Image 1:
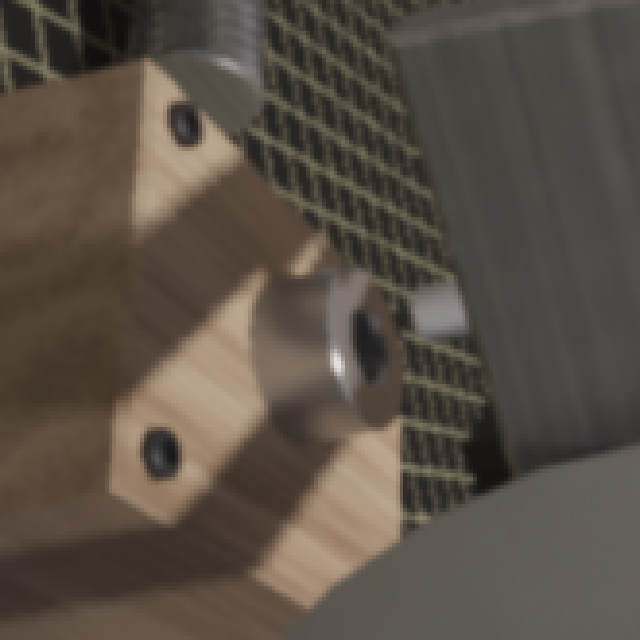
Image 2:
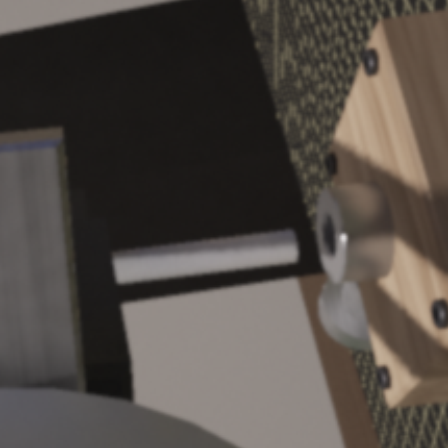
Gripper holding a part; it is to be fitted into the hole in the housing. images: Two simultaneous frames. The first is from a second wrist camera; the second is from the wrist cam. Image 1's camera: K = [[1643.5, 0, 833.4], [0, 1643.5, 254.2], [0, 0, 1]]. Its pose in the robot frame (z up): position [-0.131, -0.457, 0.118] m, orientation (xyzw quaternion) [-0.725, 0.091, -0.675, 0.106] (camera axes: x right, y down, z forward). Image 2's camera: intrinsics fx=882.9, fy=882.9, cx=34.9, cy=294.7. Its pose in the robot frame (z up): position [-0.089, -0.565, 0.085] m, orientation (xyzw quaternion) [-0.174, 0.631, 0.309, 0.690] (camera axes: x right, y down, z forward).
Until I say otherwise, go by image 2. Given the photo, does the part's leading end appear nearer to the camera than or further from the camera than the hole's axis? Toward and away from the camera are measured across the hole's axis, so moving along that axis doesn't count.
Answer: further
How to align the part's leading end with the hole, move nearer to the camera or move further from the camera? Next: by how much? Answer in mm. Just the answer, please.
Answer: 2 mm nearer
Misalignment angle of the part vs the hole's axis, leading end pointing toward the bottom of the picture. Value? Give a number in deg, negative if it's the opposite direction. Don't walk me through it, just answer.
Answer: 0.2
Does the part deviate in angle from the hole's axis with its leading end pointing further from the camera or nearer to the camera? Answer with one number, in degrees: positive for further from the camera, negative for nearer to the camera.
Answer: -0.2
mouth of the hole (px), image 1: x=369, y=346
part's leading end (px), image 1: x=424, y=315
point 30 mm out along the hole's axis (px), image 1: x=614, y=292
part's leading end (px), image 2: x=293, y=246
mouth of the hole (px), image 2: x=329, y=236
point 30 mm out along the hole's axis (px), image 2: x=182, y=254
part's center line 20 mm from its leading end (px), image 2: x=197, y=257
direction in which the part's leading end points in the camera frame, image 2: [0.99, -0.12, -0.08]
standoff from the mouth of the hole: 7 mm
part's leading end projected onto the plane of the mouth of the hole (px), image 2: x=327, y=241
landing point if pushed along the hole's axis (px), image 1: x=369, y=327
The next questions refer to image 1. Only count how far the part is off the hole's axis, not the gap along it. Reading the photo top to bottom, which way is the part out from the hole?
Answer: Toward the top
